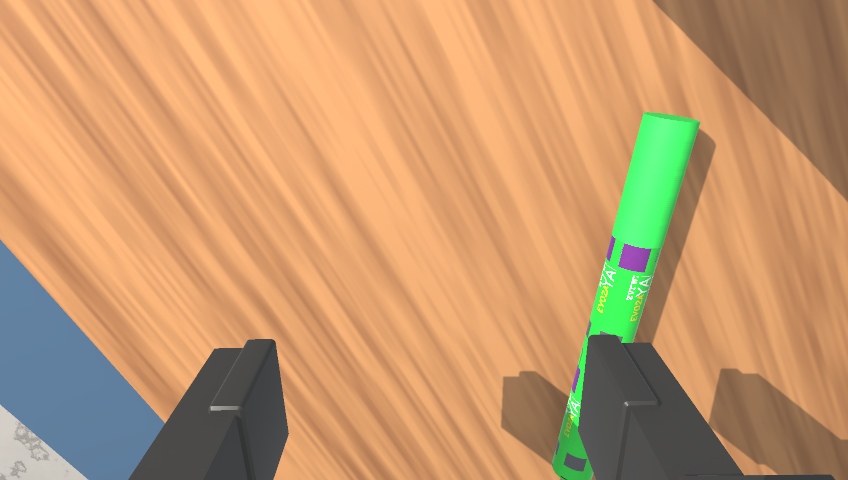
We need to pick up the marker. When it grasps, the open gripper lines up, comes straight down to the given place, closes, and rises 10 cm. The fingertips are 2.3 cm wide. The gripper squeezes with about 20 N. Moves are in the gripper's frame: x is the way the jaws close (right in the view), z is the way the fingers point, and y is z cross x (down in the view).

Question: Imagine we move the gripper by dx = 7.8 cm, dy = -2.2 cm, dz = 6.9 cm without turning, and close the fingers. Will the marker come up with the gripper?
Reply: Yes.

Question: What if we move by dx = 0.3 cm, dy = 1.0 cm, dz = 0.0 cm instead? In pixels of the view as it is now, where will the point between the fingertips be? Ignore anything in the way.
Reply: (445, 422)

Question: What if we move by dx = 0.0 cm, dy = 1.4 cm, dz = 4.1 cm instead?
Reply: (431, 339)

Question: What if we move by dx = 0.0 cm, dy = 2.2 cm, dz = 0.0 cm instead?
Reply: (433, 465)

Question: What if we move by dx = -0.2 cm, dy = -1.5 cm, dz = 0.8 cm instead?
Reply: (421, 306)
